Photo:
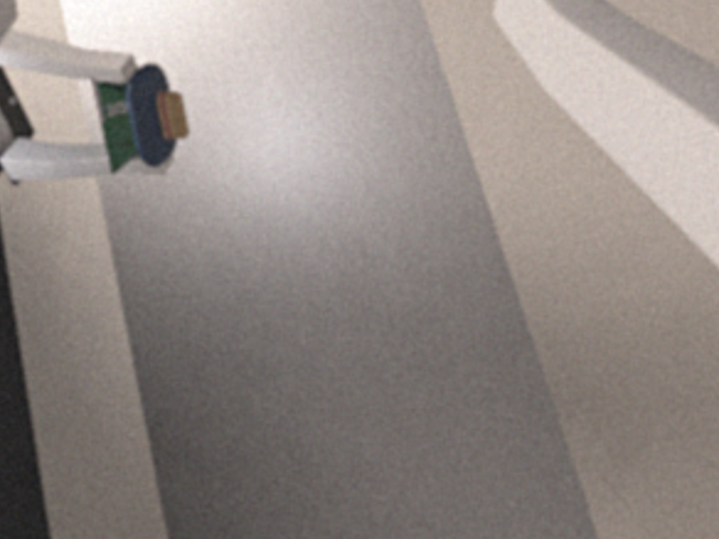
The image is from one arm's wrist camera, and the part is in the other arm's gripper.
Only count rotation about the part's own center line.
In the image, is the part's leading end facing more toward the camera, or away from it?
Toward

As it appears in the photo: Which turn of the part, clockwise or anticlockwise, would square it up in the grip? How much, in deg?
Anticlockwise, 18°

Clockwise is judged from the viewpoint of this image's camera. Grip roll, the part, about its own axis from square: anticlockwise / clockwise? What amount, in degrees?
Clockwise, 18°
